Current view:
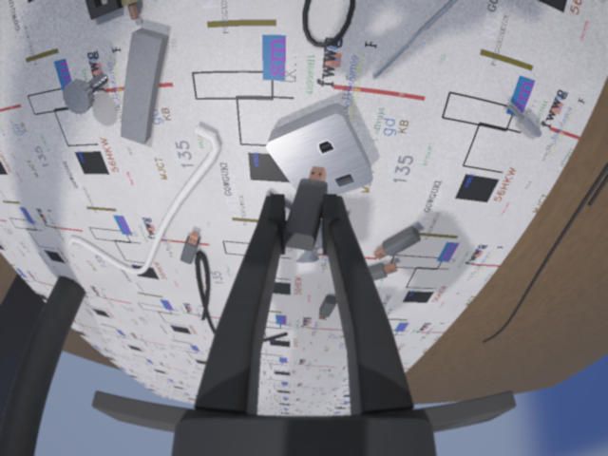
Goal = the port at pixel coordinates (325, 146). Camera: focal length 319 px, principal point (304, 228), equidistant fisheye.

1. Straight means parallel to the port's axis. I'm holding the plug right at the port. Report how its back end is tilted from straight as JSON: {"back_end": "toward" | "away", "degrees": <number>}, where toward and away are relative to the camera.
{"back_end": "away", "degrees": 5}
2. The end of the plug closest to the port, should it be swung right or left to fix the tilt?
It should be swung left.
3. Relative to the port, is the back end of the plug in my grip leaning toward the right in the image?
No
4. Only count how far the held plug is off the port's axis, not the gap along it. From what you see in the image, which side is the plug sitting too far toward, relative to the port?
The left
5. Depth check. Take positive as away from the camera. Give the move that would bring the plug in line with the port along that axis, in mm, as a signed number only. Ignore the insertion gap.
+12.5
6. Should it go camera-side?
No.
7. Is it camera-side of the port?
Yes.
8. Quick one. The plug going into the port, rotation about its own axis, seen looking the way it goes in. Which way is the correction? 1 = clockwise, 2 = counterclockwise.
2
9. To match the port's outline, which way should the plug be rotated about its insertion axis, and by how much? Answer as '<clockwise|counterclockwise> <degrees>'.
counterclockwise 28
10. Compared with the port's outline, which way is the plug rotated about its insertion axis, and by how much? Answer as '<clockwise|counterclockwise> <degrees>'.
clockwise 28
